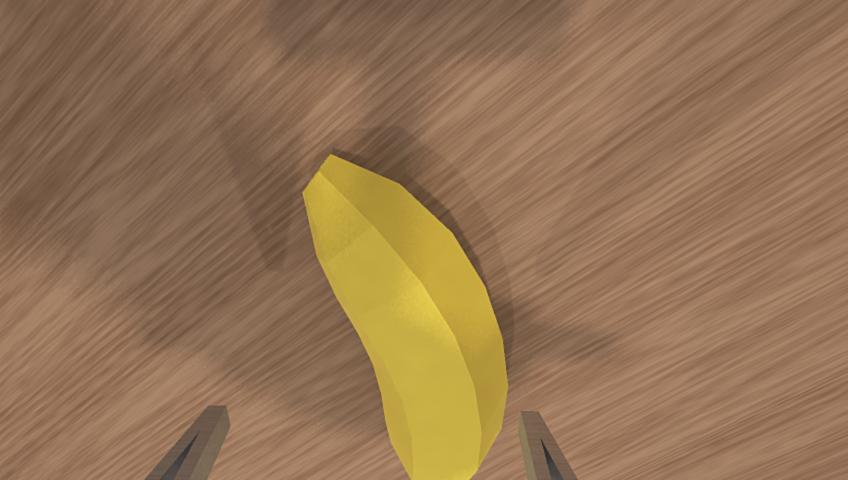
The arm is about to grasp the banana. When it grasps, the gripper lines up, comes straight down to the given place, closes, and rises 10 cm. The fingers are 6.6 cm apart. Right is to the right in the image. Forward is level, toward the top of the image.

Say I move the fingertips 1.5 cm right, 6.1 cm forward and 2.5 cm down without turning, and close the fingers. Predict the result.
The fingers miss it, and close on air.
